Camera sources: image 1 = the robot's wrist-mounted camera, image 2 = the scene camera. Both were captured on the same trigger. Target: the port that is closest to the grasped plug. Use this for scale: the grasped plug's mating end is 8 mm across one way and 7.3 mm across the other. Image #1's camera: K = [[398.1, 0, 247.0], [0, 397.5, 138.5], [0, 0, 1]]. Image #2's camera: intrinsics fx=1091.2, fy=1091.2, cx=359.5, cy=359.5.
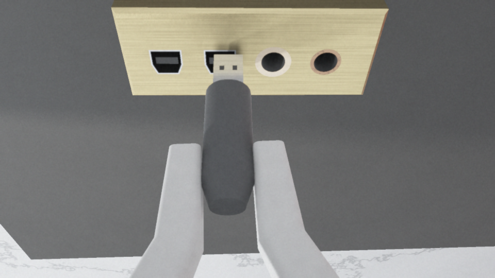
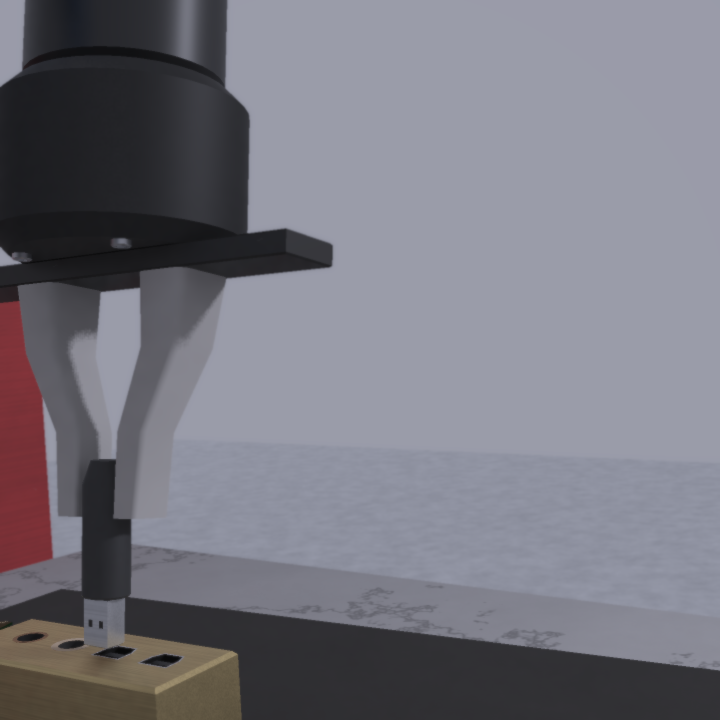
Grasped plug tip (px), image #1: (228, 64)
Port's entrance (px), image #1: (220, 62)
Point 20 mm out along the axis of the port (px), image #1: (218, 108)
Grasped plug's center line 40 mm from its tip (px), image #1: (227, 182)
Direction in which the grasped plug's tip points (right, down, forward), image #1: [-0.02, -0.79, 0.62]
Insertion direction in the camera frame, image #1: [-0.03, -0.73, 0.68]
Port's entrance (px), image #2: (116, 652)
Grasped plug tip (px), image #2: (106, 644)
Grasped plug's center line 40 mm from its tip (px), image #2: (106, 484)
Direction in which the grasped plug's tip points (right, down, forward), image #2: [0.00, 1.00, -0.02]
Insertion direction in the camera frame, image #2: [0.05, 1.00, 0.05]
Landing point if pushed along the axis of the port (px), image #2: (106, 652)
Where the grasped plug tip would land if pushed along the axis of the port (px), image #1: (228, 59)
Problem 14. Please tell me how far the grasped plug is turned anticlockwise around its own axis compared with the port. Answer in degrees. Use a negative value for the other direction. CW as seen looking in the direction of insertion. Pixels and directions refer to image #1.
1
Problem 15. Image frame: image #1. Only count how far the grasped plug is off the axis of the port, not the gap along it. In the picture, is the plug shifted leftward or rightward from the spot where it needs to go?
It's shifted rightward.
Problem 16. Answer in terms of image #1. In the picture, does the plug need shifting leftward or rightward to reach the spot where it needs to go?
It needs shifting leftward.
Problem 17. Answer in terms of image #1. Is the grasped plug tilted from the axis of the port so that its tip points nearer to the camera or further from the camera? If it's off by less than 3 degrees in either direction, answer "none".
Nearer
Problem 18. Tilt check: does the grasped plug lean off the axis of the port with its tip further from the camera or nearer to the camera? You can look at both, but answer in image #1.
Nearer
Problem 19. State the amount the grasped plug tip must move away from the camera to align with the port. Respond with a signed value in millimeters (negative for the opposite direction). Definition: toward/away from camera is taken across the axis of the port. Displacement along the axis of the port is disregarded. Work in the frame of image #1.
0.9
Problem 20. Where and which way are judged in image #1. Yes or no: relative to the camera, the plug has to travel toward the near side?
No
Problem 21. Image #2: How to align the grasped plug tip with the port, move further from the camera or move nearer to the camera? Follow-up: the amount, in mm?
Nearer, 1.2 mm
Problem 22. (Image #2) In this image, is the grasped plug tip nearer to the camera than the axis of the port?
No
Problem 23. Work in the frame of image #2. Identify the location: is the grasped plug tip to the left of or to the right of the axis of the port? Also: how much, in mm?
Left, 2.4 mm
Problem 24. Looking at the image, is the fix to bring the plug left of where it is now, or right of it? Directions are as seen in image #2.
The fix is to bring it right.
